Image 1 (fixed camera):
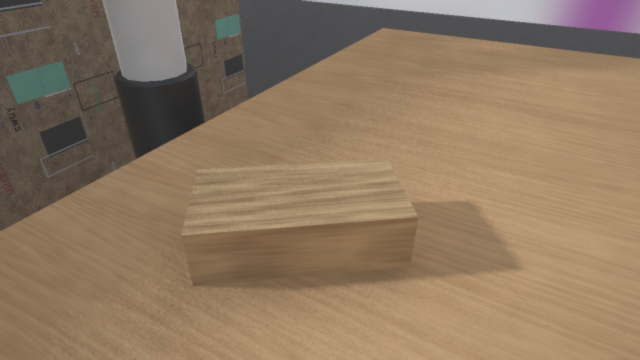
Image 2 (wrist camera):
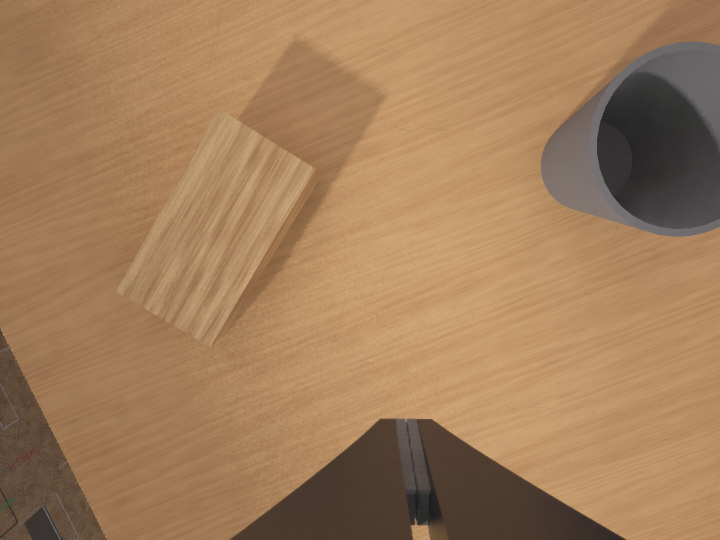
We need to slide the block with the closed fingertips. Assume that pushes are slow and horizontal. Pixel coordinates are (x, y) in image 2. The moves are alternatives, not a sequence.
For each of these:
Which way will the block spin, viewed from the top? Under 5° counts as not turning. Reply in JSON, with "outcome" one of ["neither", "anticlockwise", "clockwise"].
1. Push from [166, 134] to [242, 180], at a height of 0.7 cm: {"outcome": "clockwise"}
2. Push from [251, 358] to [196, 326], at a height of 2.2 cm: {"outcome": "clockwise"}
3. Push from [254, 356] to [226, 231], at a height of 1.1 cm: {"outcome": "clockwise"}
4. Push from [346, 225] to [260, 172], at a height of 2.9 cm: {"outcome": "anticlockwise"}
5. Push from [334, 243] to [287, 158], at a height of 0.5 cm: {"outcome": "anticlockwise"}
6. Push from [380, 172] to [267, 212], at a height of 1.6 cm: {"outcome": "anticlockwise"}
